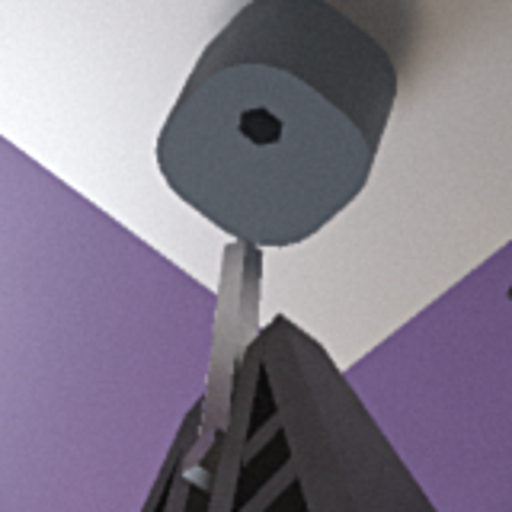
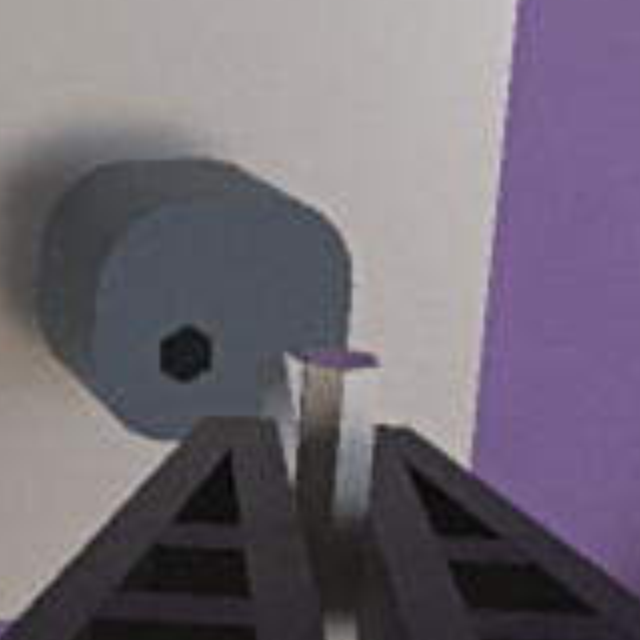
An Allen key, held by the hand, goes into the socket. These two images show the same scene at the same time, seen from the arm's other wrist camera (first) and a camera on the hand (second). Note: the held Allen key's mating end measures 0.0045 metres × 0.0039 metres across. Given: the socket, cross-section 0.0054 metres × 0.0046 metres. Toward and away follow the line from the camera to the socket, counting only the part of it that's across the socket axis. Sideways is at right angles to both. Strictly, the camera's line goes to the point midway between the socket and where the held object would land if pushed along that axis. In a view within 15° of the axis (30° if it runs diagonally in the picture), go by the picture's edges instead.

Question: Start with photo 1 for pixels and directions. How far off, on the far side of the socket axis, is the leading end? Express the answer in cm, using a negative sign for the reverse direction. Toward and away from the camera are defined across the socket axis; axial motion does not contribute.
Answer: 0.14
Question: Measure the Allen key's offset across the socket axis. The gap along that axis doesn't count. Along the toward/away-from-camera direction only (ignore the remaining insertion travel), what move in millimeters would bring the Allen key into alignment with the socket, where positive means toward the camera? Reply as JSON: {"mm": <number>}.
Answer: {"mm": 1.4}
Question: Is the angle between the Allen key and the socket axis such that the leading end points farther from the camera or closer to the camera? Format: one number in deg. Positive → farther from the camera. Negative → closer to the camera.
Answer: 19.3
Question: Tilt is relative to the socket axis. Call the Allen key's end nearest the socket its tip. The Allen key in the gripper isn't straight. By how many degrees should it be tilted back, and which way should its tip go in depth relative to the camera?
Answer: 19.3°, tip toward the camera
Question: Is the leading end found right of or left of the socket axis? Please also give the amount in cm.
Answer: Right, 0.36 cm
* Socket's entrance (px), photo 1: (260,126)
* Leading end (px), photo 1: (242,257)
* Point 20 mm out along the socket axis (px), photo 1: (210,240)
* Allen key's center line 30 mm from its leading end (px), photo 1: (228,400)
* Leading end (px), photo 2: (281,380)
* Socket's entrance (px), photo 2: (186,354)
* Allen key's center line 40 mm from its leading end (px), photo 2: (320,595)
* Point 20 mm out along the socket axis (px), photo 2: (281,433)
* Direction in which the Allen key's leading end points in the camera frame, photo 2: [0.00, -0.28, 0.96]
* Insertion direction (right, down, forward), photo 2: [-0.35, -0.28, 0.90]
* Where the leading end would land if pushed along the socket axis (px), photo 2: (190,310)
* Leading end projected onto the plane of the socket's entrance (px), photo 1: (287,149)
